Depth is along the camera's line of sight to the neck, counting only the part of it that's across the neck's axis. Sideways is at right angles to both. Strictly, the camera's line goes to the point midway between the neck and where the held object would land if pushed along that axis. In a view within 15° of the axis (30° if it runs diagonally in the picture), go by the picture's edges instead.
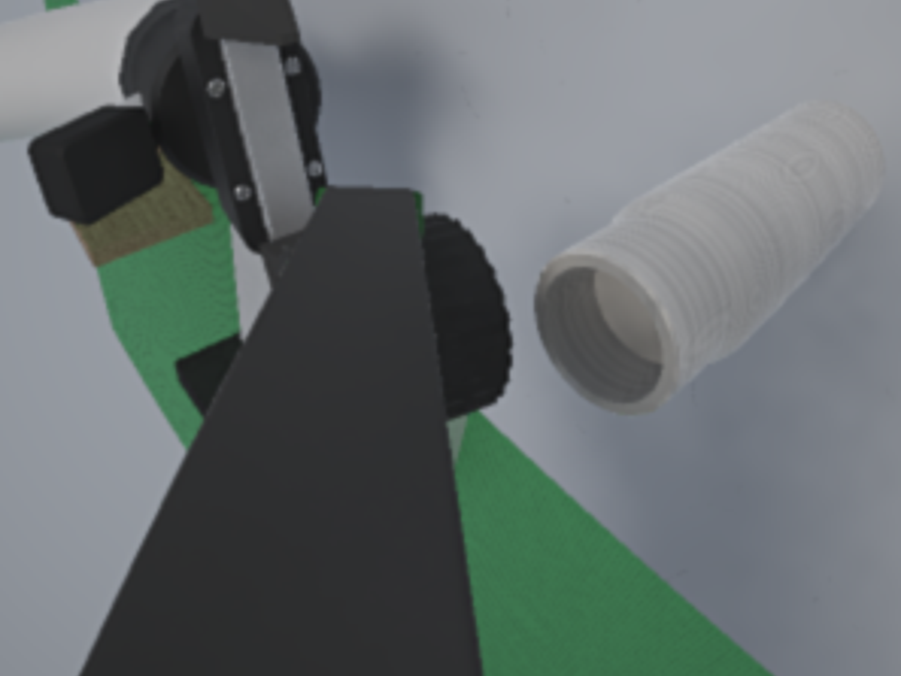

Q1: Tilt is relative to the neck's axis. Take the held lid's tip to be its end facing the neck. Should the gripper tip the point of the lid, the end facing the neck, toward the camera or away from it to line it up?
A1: Away from it
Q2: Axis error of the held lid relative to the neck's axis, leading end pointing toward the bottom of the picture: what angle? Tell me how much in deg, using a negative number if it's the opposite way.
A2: 11
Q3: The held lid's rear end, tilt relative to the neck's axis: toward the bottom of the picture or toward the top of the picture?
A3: Up
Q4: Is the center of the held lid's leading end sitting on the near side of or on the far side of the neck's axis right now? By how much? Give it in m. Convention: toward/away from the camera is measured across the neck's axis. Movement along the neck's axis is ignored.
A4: 0.0155 m to the far side
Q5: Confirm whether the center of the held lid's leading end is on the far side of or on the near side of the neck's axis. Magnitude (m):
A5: 0.0155 m to the far side
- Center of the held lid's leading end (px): (455, 311)
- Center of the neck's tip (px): (599, 337)
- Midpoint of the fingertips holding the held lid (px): (370, 305)
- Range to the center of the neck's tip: 12.2 cm
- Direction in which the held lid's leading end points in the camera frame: [0.88, -0.19, 0.43]
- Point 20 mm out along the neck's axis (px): (517, 394)
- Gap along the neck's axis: 0.0118 m
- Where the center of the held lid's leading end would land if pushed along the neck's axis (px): (502, 285)
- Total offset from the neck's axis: 0.0229 m
